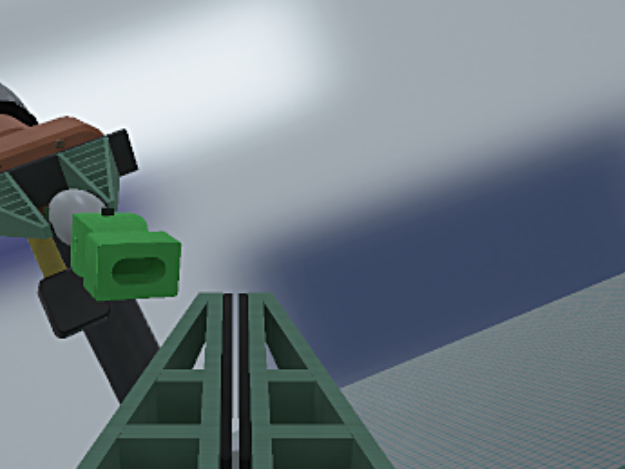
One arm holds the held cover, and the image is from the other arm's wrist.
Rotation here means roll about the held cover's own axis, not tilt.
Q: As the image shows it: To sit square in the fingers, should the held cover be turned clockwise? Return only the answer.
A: no
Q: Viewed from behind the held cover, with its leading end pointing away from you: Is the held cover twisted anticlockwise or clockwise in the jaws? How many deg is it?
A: anticlockwise, 20.9 degrees
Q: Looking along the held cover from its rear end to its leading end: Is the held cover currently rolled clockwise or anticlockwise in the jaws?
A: anticlockwise
